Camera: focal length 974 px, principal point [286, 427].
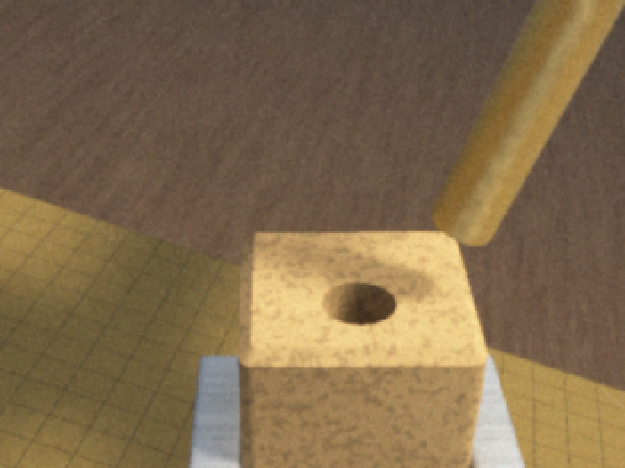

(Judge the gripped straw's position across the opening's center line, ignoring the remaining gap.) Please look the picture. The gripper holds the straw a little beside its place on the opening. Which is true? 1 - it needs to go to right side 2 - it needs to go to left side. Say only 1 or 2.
2

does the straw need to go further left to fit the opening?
yes

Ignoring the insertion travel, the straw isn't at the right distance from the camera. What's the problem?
It's too far from the camera.

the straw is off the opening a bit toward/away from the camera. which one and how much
away, 3.1 mm

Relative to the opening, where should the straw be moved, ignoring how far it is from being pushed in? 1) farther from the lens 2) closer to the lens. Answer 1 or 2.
2

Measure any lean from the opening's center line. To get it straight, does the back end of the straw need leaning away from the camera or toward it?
Away from the camera

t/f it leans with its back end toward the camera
true

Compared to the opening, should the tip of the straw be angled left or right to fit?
Right.

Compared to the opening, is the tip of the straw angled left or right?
Left.
